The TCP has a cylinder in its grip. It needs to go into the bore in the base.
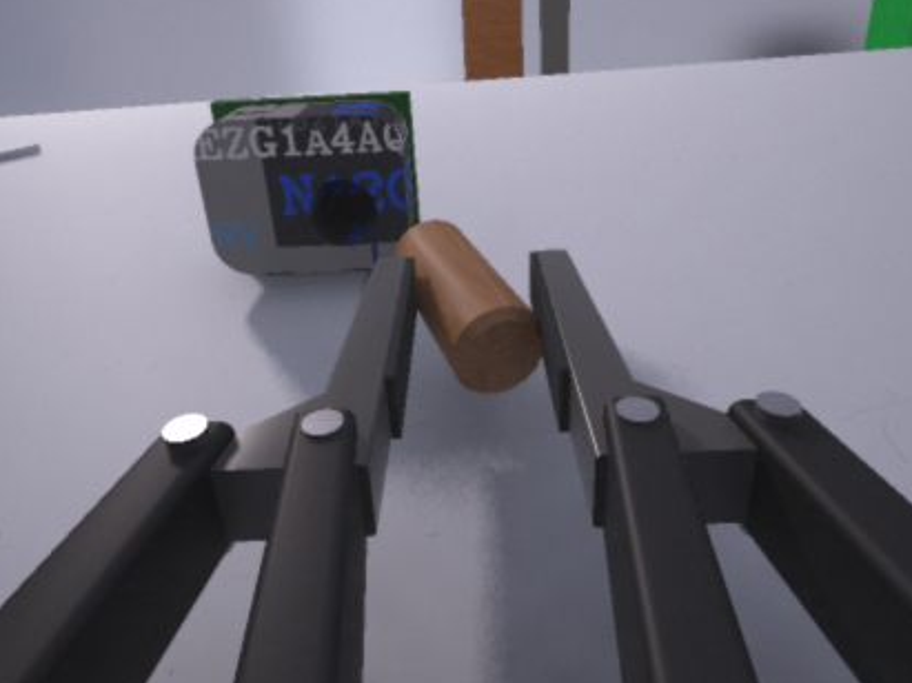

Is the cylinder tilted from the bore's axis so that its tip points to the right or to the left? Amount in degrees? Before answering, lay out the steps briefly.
Tip at [429, 253]
30 mm back along its center line: [477, 319]
If it were straight, that would be at [422, 318]
The difference has a component of 53.4 px to the right
At about 5.64 px/mm, that's 53.4 / 5.64 = 9.5 mm
Its back end leans asin(9.5 / 30) = 18° that way, so its tip points to the left
So: 18° left
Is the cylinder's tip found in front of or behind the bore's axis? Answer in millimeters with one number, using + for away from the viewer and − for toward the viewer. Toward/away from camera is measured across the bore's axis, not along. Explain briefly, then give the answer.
Tip at [429, 253], bore at [343, 212]
Gap along the axis ≈ 27.7 mm
Pushed straight in, it lands at [433, 212]
Its miss has a component of 27.2 px toward the viewer
Scale that way ≈ 3.71 px/mm
Offset = 27.2 / 3.71 = 7.3 mm
So: -7.3
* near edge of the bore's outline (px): [351, 181]
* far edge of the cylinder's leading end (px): [420, 280]
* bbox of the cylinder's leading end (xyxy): [399, 224, 458, 280]
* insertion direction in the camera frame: [0.00, -0.40, 0.92]
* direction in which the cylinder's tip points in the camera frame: [-0.32, -0.41, 0.85]
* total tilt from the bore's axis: 19°
